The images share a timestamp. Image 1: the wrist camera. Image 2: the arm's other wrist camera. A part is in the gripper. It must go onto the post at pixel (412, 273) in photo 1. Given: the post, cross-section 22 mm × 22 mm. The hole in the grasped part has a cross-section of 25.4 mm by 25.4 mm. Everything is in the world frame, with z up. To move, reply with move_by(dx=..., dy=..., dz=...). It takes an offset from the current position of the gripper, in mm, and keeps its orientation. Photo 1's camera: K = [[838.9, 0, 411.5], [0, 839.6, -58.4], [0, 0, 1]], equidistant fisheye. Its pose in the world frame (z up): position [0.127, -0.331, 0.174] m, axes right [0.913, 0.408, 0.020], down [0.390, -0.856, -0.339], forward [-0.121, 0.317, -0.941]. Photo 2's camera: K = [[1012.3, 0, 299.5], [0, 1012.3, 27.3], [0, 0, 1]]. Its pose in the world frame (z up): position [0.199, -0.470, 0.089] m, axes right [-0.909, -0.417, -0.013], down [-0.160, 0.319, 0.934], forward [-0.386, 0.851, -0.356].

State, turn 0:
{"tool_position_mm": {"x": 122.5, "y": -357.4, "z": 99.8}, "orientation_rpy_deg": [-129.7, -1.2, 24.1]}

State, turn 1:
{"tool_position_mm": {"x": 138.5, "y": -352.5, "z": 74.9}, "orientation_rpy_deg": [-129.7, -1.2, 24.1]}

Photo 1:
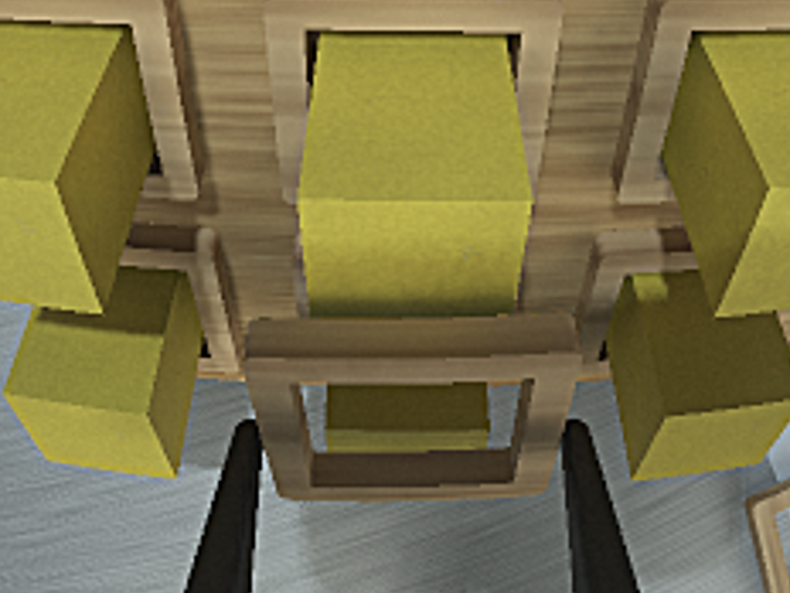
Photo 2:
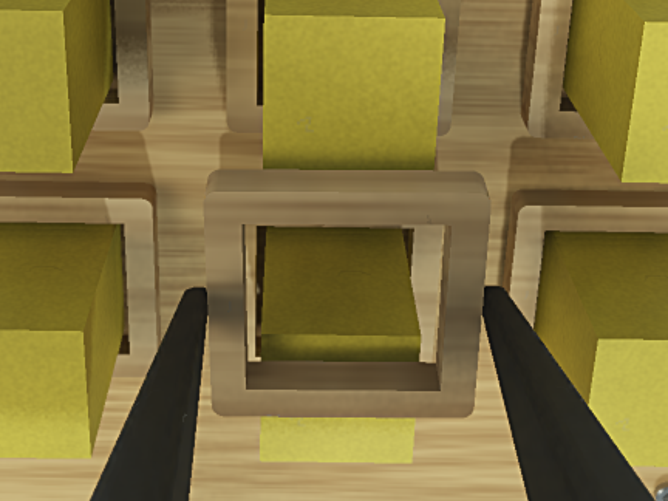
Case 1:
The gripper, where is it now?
{"x": 138.5, "y": -352.5, "z": 74.9}

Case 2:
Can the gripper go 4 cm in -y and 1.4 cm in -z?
move_by(dx=0.0, dy=-40.0, dz=-14.0)

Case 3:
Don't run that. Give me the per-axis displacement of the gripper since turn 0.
{"x": 16.0, "y": 4.9, "z": -24.9}
